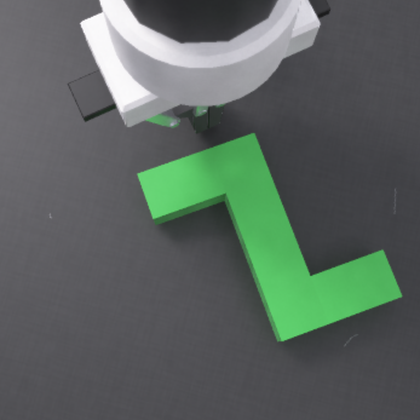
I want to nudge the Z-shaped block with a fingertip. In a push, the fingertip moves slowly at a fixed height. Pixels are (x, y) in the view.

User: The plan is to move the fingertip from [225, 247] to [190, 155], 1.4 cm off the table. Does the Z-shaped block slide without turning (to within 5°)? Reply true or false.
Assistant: false

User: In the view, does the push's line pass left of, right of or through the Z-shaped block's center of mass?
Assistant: Left of it

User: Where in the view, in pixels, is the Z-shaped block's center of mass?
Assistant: [265, 237]

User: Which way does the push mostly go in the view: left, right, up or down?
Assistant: up
